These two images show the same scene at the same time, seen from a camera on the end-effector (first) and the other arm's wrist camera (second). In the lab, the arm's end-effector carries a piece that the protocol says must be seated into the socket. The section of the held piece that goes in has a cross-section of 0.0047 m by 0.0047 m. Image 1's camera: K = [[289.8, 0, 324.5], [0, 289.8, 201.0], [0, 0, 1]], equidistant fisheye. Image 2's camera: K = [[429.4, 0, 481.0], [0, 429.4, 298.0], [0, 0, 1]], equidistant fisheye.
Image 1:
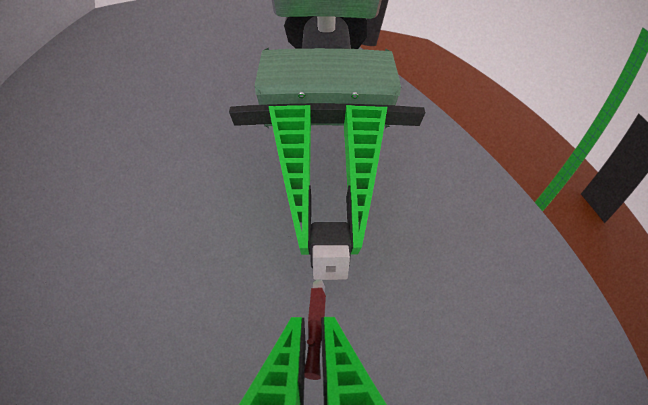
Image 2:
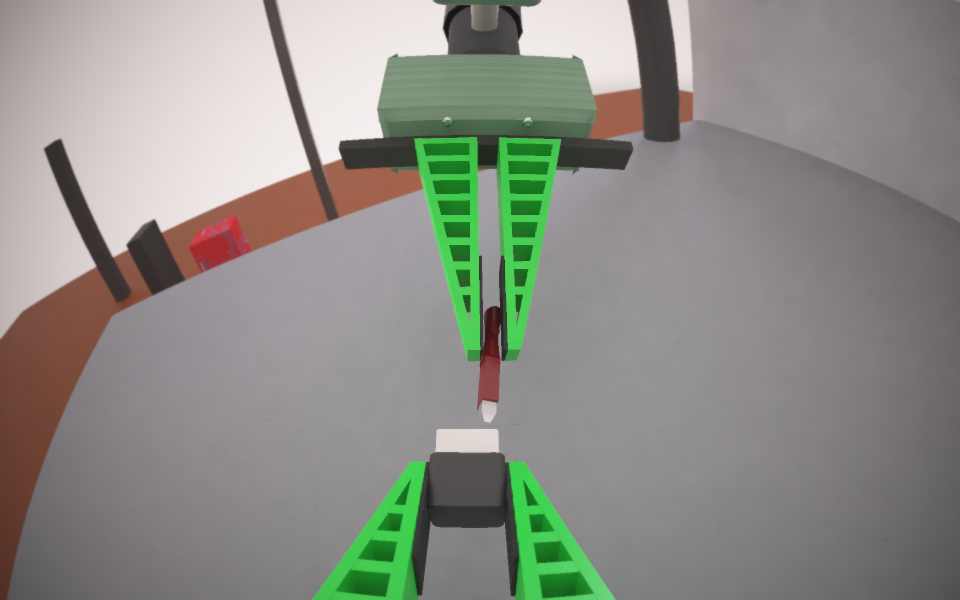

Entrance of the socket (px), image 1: (330, 269)
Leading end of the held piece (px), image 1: (319, 280)
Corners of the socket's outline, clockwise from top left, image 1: (325, 265), (336, 265), (335, 272), (325, 272)
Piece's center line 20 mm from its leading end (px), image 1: (316, 316)
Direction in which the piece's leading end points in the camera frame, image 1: [0.05, -0.64, 0.77]
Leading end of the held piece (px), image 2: (486, 423)
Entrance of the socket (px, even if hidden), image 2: (468, 442)
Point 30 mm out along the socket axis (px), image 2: (468, 364)
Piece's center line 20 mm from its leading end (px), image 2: (489, 373)
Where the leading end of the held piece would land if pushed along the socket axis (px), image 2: (486, 443)
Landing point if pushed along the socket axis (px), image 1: (319, 269)
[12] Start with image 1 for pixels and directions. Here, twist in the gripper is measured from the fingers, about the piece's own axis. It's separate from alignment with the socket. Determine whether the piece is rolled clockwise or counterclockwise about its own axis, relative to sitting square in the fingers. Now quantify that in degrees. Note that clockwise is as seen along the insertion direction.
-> Unclear from this view: somewhere between 13° clockwise and 21° counterclockwise. I'd look again from closer, or from another side.
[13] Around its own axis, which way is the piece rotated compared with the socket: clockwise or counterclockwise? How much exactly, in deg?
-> Unclear from this view: somewhere between 0° and 35° counterclockwise. I'd look again from closer, or from another side.
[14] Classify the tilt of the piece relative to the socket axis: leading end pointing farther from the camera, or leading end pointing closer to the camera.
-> Closer
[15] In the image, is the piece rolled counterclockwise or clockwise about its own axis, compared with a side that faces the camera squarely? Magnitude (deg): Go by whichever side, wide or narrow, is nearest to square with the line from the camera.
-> Unclear from this view: probably between 12° clockwise and 28° counterclockwise. I'd look again from closer, or from another side.
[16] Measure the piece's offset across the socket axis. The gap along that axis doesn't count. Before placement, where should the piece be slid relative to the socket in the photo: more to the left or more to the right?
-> It should be slid more to the right.
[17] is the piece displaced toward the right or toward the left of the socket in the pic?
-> toward the left
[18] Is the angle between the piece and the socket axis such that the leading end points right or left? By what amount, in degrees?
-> 4° right
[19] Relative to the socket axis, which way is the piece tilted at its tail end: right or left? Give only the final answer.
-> Left
